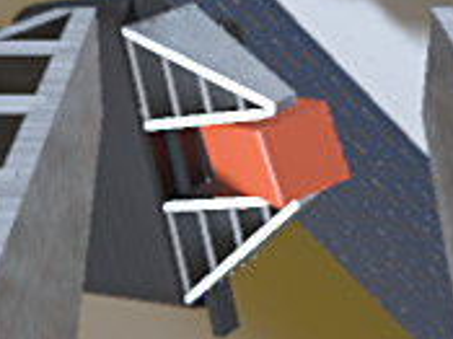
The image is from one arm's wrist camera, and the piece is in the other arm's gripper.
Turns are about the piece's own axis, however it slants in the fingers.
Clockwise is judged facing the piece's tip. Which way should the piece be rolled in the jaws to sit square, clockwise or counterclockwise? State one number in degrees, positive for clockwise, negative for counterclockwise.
4
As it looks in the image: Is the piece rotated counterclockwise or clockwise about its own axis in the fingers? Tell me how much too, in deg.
4 deg counterclockwise
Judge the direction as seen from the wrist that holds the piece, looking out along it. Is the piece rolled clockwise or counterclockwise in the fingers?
Clockwise
